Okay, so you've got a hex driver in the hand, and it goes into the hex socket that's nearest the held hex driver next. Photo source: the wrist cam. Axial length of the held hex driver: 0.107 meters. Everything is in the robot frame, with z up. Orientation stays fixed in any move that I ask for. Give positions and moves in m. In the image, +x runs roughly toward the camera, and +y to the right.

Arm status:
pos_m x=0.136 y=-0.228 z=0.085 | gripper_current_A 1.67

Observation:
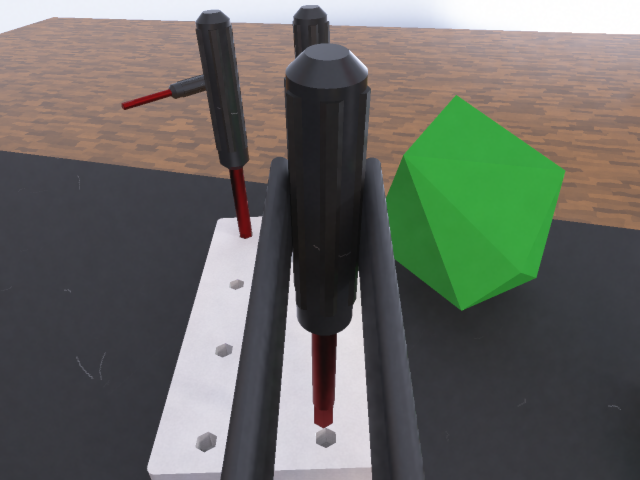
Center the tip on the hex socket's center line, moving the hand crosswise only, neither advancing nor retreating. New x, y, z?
x=0.136 y=-0.228 z=0.085
